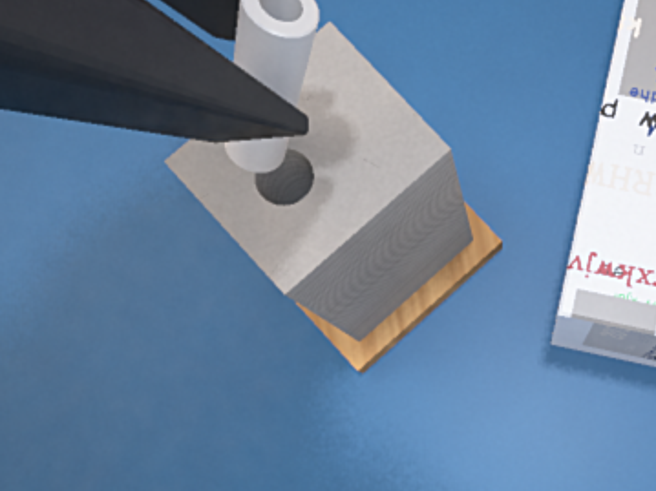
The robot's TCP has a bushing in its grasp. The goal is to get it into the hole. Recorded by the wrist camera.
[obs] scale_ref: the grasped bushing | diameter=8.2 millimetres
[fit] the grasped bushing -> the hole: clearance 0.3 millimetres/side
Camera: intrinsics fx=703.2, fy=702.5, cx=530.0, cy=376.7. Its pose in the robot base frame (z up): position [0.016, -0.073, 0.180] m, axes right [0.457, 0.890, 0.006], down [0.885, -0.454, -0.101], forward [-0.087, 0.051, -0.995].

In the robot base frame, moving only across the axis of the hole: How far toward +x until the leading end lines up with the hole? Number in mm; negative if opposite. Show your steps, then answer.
Move to the right ≈ 3.6 mm, along [0.46, 0.89, 0.00]
Move toward the bottom of the picture ≈ 3.6 mm, along [0.89, -0.46, 0.00]
x: 3.6 × 0.46 + 3.6 × 0.89 = 4.9 mm
Answer: 4.9

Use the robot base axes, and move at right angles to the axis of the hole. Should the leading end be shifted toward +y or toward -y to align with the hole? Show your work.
Move to the right ≈ 3.6 mm, along [0.46, 0.89, 0.00]
Move toward the bottom of the picture ≈ 3.6 mm, along [0.89, -0.46, 0.00]
y: 3.6 × 0.89 + 3.6 × -0.46 = 1.5 mm
Answer: +y

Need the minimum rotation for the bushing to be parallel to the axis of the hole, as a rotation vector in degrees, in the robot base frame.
[28, -2, 0]

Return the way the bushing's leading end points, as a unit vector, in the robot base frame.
[-0.03, -0.47, -0.88]

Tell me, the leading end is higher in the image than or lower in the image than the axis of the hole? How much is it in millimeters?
higher, 3.6 mm

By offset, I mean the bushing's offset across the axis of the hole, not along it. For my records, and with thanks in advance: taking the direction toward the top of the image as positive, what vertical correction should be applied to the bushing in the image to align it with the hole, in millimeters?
-3.6 mm

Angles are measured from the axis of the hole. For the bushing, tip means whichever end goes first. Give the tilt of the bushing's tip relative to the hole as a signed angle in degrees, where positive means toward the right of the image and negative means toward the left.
-25°

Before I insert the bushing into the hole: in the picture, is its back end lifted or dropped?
Lifted
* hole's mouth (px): (284, 177)
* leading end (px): (255, 147)
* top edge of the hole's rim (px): (285, 148)
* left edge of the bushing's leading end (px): (224, 139)
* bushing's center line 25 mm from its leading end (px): (277, 25)
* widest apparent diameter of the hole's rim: 60 px
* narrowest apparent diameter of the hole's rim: 56 px
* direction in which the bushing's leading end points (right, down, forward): [-0.44, 0.28, 0.86]
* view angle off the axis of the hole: 28°
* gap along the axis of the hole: 2.1 mm
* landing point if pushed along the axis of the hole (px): (260, 153)
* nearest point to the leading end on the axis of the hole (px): (279, 171)
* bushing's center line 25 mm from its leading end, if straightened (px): (167, 49)
